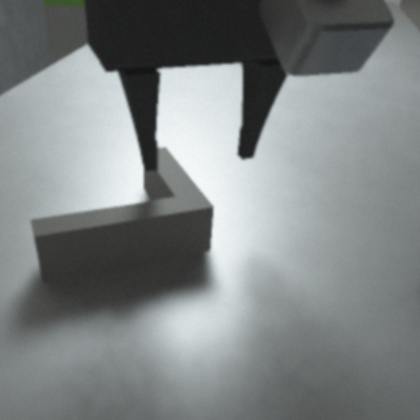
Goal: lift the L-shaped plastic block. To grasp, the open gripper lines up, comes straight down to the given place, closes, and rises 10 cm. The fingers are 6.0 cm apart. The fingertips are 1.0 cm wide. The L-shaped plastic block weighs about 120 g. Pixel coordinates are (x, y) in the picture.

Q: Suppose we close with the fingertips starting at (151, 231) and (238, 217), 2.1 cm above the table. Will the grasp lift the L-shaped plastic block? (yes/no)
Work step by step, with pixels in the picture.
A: Way in: a finger hits the L-shaped plastic block at (152, 216).
Answer: no
